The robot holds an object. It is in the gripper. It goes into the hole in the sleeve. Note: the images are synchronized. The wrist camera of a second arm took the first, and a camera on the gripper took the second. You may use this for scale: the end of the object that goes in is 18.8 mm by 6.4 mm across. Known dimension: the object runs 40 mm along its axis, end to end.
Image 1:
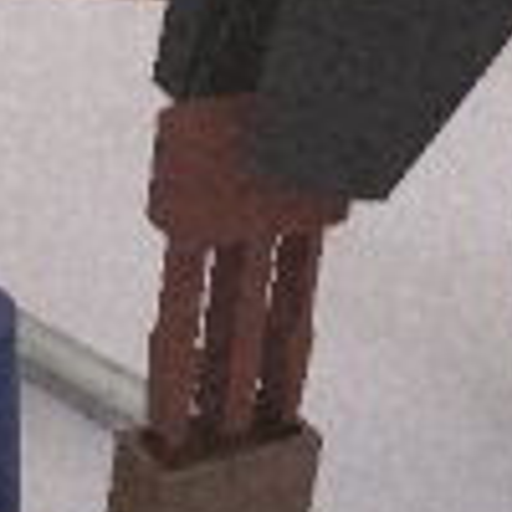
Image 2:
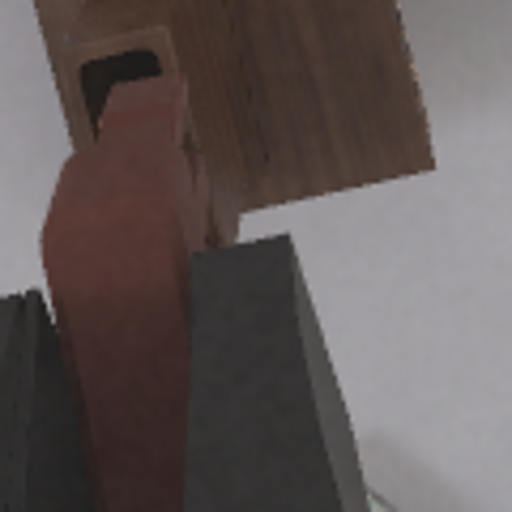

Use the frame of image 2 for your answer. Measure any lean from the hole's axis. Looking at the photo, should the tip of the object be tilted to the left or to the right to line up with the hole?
To the right.

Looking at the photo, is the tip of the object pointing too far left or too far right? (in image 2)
It's pointing too far left.

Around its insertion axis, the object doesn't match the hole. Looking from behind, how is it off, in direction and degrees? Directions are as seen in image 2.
Clockwise by 3°

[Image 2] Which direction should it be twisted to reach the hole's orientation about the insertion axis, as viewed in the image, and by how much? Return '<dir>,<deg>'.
counterclockwise,3

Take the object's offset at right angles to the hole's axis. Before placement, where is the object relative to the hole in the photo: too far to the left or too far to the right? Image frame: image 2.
It's too far to the right.

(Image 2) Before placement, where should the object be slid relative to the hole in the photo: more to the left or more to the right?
It should be slid more to the left.

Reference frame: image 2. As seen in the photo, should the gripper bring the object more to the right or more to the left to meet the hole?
It should bring it more to the left.

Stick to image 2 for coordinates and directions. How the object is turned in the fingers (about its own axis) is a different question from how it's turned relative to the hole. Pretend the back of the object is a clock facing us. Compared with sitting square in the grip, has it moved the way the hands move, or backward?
It has moved the way the hands move, 3°.
